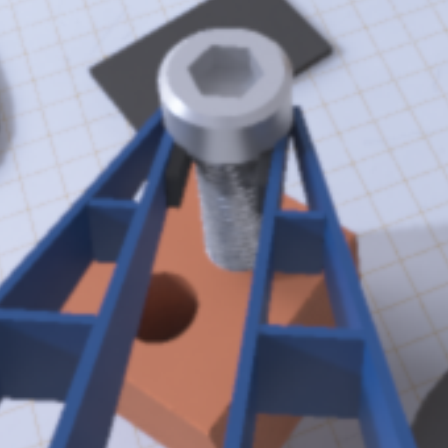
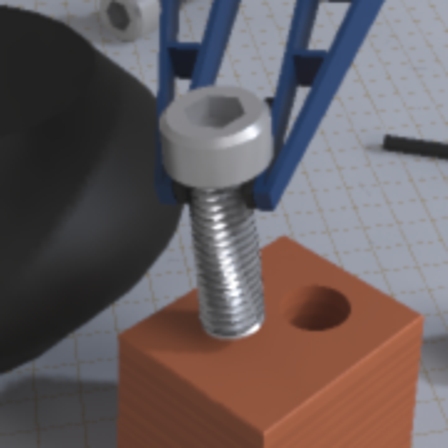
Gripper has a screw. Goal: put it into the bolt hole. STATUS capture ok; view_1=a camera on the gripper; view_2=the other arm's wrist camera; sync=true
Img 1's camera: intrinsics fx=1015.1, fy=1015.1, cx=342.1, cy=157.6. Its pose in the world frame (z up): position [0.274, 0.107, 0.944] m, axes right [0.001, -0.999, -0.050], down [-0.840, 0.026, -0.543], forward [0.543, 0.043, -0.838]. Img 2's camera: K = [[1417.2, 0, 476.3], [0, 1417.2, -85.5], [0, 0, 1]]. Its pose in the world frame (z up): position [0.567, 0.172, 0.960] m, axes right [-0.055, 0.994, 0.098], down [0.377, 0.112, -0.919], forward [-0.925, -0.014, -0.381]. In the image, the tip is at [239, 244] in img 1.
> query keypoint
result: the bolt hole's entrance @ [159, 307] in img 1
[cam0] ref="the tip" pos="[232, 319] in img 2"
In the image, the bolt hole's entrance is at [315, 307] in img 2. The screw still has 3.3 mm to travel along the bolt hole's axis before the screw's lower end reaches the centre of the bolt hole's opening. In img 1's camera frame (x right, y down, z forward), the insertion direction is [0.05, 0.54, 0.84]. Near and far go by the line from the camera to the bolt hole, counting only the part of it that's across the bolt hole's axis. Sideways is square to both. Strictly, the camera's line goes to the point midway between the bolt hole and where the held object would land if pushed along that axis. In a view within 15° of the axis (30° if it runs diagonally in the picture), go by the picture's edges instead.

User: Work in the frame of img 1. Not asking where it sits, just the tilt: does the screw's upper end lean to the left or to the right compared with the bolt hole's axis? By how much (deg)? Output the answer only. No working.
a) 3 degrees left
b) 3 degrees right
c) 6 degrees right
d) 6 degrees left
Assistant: c
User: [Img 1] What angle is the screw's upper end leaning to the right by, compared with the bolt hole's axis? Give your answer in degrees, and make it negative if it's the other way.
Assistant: 6
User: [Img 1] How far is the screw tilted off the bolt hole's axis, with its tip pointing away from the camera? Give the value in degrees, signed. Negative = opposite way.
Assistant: -2
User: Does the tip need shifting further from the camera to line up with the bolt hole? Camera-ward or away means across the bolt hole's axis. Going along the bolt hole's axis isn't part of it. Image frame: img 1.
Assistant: no
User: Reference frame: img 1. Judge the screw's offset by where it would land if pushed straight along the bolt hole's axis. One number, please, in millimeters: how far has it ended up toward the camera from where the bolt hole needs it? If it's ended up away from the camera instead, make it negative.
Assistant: -3.9 mm
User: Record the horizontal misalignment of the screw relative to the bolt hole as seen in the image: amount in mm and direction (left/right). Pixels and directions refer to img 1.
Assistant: 16.6 mm right
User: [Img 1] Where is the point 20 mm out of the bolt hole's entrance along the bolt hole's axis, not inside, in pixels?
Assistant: [133, 253]
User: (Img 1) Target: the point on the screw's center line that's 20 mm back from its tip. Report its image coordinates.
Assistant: [234, 178]
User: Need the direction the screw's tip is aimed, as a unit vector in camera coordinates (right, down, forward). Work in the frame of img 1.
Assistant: [-0.04, 0.60, 0.80]
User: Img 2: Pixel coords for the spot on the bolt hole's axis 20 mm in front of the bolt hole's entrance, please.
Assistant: [321, 219]
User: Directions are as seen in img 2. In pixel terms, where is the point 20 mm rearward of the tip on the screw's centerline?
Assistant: [225, 231]
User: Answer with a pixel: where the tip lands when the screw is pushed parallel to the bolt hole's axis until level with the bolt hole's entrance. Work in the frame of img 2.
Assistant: [232, 333]
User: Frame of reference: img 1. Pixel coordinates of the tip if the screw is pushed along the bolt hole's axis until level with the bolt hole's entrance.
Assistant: [242, 253]
